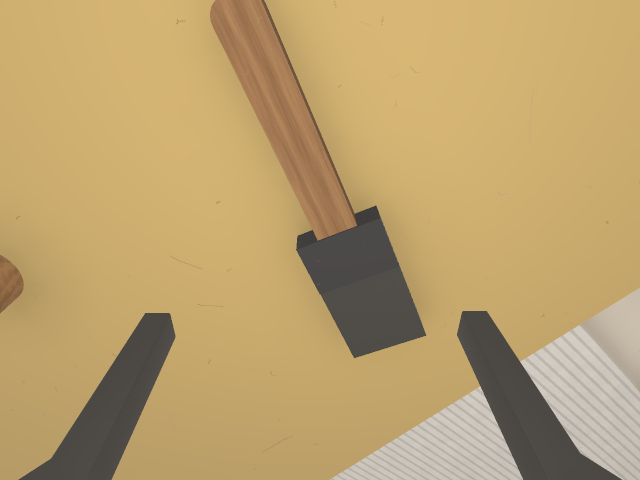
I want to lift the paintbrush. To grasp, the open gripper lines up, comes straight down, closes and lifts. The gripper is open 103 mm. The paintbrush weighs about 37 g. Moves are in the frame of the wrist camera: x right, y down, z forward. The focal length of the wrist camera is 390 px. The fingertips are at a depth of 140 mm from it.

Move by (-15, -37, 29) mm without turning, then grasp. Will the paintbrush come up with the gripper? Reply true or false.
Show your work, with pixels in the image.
Open fingertips: (163, 226) and (400, 225)
Their height above the table: 6 mm
Way in: clear.
The fingers overlap it by 7 mm from their tips.
Width at the pads: 32 mm
Once gripped, the pads press on it about 15° from head-on.
Weight: about 37 g
Center of mass: (337, 229), 3 mm horizontally from the middle of where it's gripped
The pads can hold that.
Answer: true

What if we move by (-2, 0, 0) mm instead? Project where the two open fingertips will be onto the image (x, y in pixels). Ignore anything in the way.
(167, 325) and (453, 323)

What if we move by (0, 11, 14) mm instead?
(186, 344) and (446, 343)

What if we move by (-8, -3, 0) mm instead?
(150, 317) and (437, 315)

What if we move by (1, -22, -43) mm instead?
(111, 273) and (524, 271)

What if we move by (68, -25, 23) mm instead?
(357, 254) and (602, 252)
